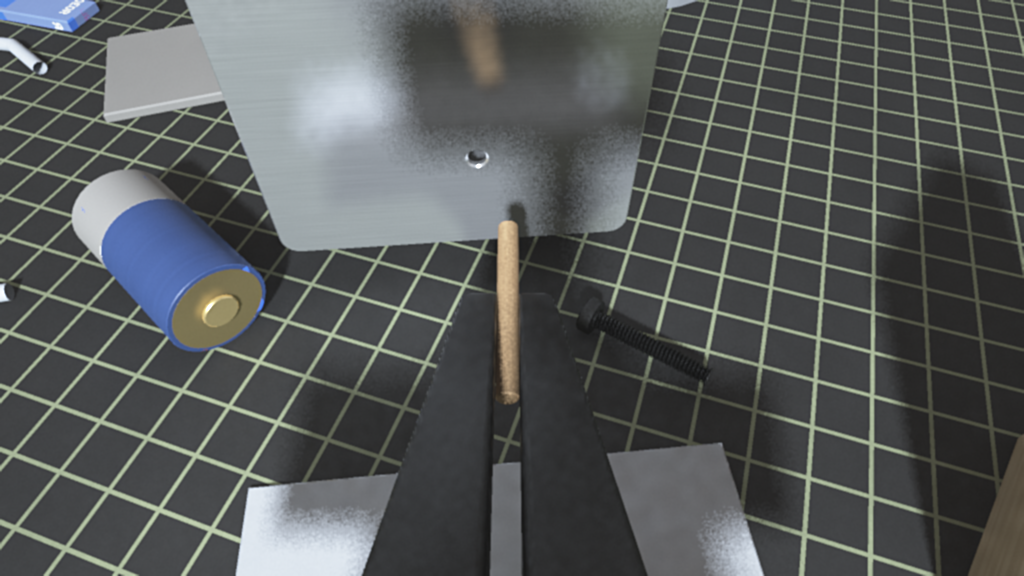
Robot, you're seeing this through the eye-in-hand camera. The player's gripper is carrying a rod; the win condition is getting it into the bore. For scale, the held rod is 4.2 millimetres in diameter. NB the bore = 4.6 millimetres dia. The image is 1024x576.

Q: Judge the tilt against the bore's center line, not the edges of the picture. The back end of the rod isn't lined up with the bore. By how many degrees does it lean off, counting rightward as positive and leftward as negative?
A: -5°

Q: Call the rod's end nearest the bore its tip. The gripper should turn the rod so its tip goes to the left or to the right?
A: So the tip goes to the left.

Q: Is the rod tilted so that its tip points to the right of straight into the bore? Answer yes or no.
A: yes

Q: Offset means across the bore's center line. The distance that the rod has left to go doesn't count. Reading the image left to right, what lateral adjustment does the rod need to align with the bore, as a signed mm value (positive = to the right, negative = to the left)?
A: -5 mm

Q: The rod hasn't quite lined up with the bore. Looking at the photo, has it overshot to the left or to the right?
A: It has overshot to the right.

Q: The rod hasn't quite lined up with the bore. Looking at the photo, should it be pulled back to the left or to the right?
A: It should be pulled back to the left.

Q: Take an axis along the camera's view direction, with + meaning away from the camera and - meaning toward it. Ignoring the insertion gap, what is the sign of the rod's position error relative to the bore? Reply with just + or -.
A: -

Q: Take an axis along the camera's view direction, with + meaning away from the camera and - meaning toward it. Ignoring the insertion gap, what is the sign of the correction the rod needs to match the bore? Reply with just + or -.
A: +

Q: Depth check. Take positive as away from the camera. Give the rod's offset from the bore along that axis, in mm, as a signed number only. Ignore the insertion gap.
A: -2
